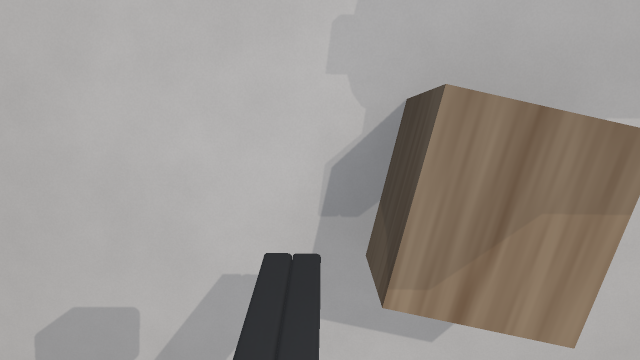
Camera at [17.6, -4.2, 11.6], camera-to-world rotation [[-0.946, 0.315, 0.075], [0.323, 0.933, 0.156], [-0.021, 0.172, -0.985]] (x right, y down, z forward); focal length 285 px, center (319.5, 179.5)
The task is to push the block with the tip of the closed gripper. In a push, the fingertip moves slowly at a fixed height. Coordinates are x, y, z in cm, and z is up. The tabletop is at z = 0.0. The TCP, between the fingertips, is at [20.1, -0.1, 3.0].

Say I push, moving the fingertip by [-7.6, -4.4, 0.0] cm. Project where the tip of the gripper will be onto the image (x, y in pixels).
[495, 59]

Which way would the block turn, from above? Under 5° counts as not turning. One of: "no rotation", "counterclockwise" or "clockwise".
clockwise

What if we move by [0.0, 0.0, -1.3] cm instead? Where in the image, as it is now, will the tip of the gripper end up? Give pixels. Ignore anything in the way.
[297, 258]

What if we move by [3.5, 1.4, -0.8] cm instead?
[220, 325]
